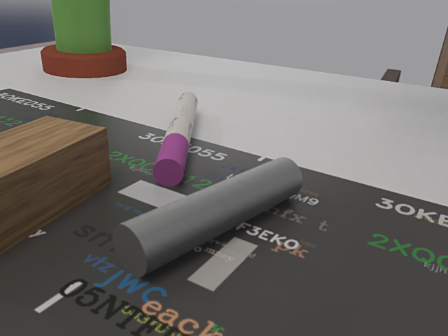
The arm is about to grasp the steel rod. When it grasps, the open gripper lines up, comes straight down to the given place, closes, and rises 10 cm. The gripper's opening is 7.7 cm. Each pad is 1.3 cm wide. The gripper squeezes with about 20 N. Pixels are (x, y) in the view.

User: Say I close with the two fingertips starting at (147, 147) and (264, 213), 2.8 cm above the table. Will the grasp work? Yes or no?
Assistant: No
